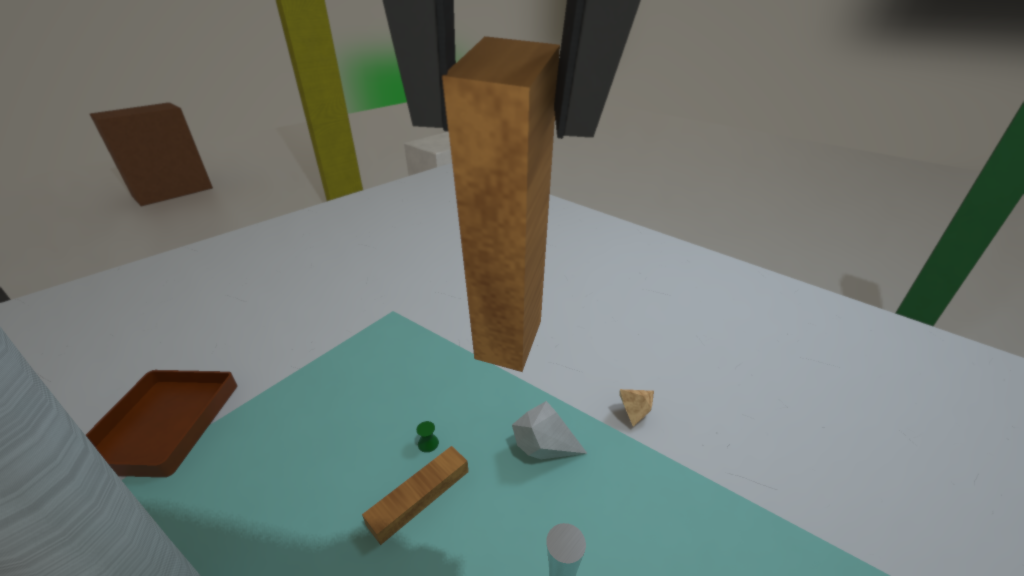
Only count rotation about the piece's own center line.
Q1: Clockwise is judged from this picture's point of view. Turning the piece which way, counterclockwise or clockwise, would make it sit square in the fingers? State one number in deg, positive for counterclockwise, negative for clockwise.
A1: +17
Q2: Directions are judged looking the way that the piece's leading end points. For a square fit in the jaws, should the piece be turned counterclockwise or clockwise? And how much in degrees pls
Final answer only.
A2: Counterclockwise, 17 degrees
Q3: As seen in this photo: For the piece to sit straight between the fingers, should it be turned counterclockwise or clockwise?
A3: Counterclockwise
